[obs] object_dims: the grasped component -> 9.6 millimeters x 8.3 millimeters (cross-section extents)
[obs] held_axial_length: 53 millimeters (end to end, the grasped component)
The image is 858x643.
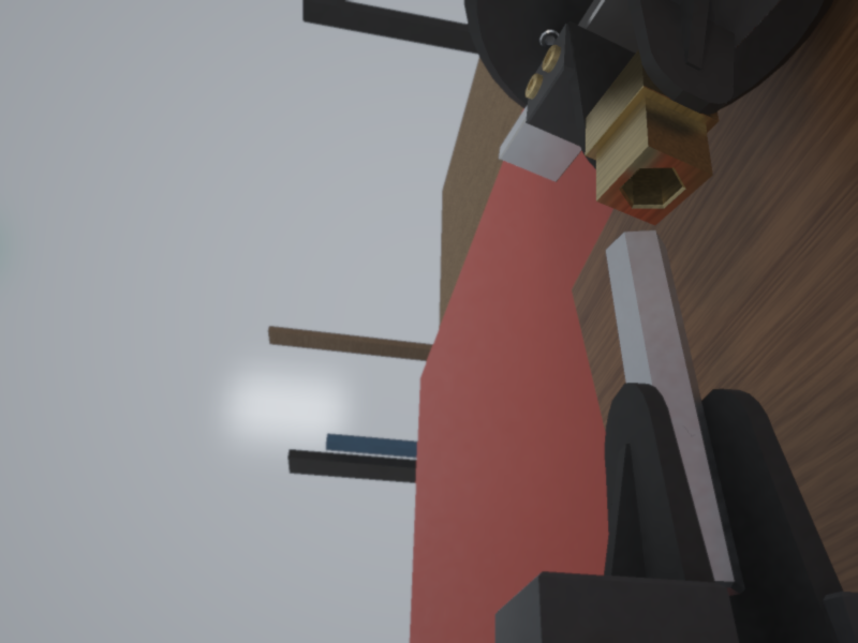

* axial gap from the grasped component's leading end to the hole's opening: 10.7 mm
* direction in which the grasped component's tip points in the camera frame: [0.06, -0.83, 0.55]
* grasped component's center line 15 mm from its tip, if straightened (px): (638, 321)
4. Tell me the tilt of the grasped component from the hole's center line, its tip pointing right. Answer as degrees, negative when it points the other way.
-6
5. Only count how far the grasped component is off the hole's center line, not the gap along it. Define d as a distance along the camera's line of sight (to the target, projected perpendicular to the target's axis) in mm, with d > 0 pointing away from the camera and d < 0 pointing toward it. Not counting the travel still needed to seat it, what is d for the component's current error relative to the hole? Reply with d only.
2.0
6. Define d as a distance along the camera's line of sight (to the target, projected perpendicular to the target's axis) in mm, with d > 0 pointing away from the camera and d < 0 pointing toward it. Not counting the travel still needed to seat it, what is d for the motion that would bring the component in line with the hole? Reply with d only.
-2.0
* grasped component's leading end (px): (635, 245)
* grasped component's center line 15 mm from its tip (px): (649, 320)
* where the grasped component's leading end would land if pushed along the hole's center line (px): (633, 199)
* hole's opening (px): (651, 188)
